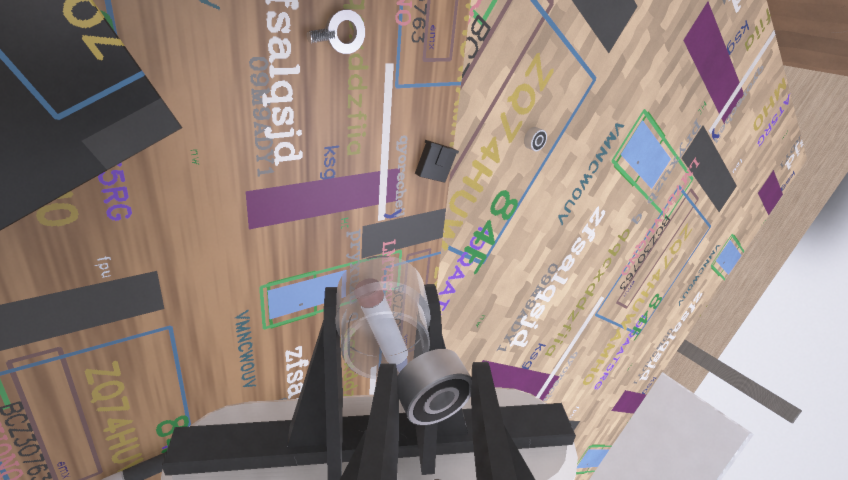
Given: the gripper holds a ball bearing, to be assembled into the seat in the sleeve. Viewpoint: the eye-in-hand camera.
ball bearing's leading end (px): (427, 374)
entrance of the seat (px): (386, 348)
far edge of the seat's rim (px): (390, 375)
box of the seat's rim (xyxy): [347, 318, 423, 376]
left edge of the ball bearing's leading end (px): (394, 388)
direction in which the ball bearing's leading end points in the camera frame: [-0.41, -0.57, 0.71]
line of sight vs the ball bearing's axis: 58°
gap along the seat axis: 3.0 mm
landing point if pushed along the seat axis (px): (425, 365)
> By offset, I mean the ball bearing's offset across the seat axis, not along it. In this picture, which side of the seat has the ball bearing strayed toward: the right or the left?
It has strayed toward the right.
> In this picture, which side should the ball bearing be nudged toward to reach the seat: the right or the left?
It should be nudged toward the left.
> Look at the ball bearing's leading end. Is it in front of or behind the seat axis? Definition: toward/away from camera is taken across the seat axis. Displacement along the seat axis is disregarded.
behind
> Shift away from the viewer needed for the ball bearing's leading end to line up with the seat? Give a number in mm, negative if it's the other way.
-7.5
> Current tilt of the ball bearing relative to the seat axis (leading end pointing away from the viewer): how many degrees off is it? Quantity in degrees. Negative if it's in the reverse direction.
-10
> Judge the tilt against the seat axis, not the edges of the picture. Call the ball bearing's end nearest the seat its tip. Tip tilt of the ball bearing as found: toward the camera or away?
As found, the tip is tilted 10° toward the camera.
